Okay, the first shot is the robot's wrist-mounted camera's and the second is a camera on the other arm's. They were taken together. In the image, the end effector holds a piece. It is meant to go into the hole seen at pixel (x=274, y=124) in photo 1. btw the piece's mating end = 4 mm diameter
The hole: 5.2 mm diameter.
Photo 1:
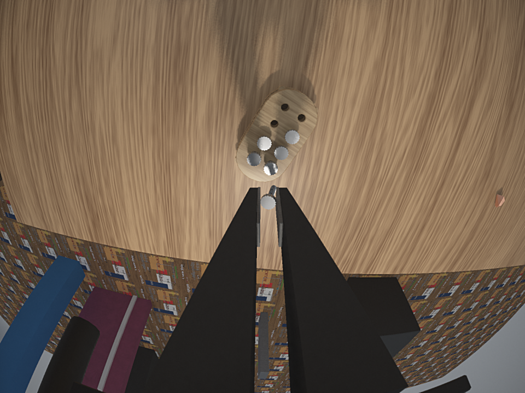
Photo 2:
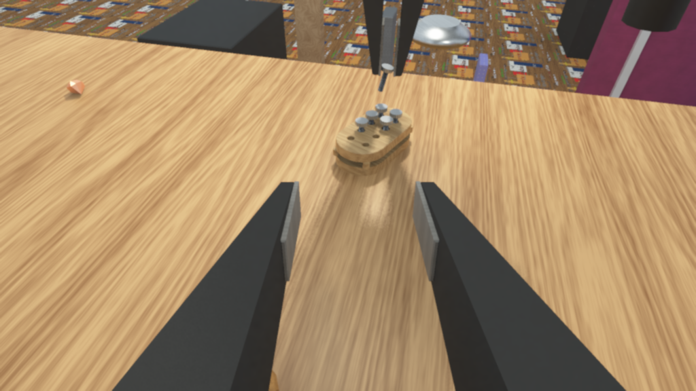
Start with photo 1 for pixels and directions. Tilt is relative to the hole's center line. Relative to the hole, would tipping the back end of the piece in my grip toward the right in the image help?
Yes

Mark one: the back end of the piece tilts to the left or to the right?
left

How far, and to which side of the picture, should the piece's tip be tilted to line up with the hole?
12° to the left

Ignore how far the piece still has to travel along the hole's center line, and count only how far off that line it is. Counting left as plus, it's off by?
5.5 mm

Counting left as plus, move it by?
-5.5 mm

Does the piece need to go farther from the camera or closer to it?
Closer to the camera, by 39.0 mm.

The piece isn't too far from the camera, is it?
Yes, it is.
